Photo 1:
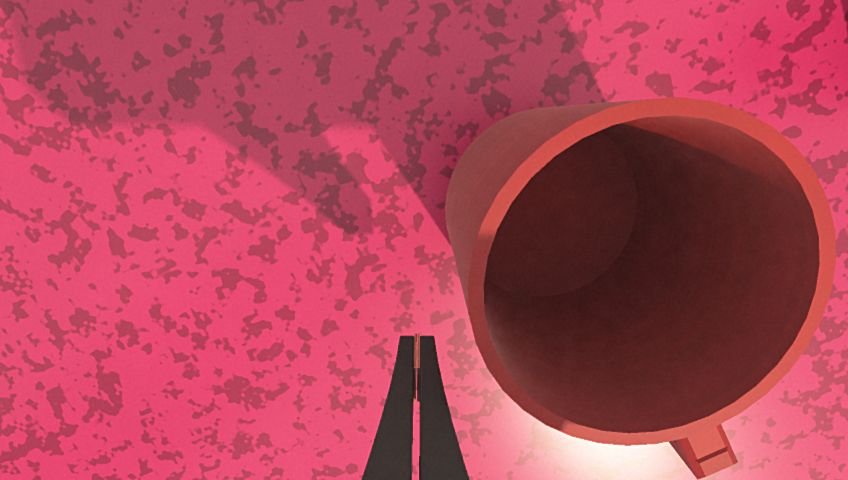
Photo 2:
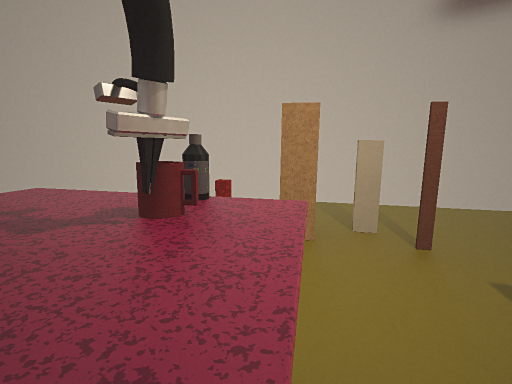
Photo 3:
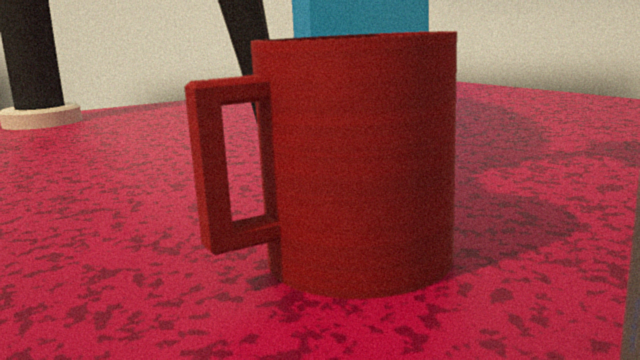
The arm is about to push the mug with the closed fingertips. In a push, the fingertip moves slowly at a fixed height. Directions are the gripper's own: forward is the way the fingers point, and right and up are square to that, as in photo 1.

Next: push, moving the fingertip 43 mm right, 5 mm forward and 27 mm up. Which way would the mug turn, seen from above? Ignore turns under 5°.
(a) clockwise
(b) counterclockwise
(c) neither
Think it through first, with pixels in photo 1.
The push goes from [416, 349] to [554, 272].
In photo 1, it goes mostly right.
The center of mass is at [581, 247]. Projected to the push's height, it's at [590, 254].
The push's line passes through the center of mass.
Pushing right, through the center of mass, slides it with almost no turn.
Answer: c

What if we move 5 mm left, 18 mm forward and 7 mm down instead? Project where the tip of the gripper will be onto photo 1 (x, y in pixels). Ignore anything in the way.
[404, 334]

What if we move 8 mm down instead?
[416, 369]

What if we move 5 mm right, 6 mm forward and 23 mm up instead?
[434, 281]

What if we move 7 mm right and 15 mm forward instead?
[436, 323]

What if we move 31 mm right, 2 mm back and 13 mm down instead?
[507, 385]

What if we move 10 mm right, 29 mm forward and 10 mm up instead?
[444, 280]
